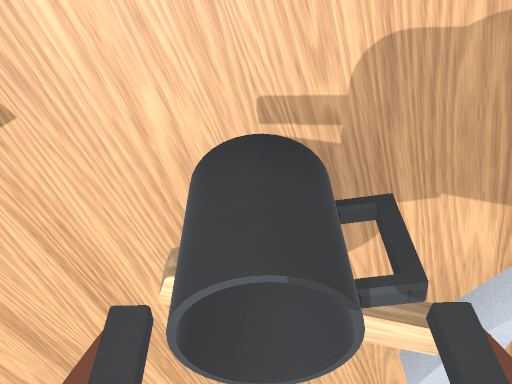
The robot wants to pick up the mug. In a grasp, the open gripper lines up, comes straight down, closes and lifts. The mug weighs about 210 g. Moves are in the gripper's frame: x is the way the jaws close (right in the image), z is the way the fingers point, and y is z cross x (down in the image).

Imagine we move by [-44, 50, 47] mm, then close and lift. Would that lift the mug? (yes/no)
yes

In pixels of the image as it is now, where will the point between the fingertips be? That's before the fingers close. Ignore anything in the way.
[168, 289]

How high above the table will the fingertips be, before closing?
69 mm
